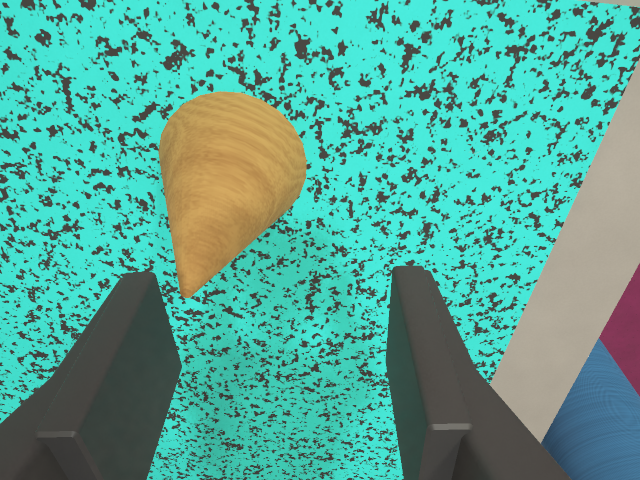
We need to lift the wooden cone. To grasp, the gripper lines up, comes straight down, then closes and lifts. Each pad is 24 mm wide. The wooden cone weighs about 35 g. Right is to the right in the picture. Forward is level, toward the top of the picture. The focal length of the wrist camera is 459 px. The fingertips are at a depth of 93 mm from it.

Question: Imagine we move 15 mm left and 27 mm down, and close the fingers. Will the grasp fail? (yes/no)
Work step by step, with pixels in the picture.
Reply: Open fingertips: (141, 247) and (315, 243)
Their height above the table: 60 mm
Way in: clear.
The fingers overlap it by 12 mm from their tips.
Width at the pads: 9 mm
Once gripped, the pads press on it about 20° from head-on.
Weight: about 35 g
Center of mass: (224, 189), 0 mm horizontally from the middle of where it's gripped
The pads can hold that.
Answer: no
